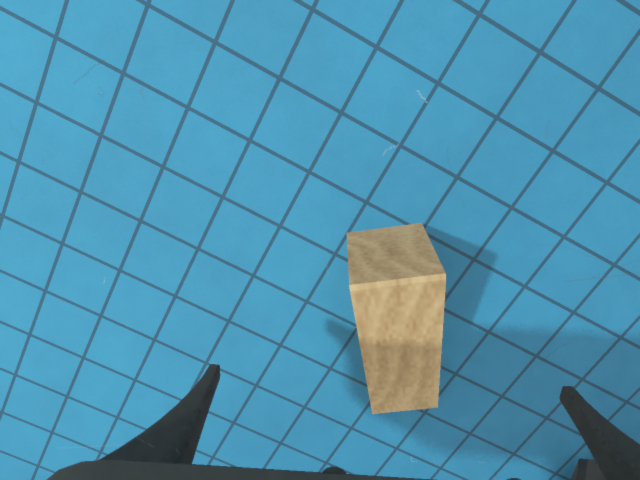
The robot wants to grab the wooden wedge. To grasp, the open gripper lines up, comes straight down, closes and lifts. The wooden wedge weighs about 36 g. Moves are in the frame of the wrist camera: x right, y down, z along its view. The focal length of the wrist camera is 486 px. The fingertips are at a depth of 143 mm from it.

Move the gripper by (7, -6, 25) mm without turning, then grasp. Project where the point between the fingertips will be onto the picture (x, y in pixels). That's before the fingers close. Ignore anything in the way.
(400, 342)

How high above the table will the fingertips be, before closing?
33 mm

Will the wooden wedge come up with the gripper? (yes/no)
no

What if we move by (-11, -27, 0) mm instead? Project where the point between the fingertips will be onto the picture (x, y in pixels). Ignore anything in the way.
(353, 290)

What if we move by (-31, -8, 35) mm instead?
(290, 330)

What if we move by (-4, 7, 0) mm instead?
(375, 405)

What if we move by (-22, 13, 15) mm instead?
(316, 407)

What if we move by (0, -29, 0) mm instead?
(389, 283)

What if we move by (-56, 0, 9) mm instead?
(207, 373)

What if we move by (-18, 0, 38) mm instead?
(327, 352)
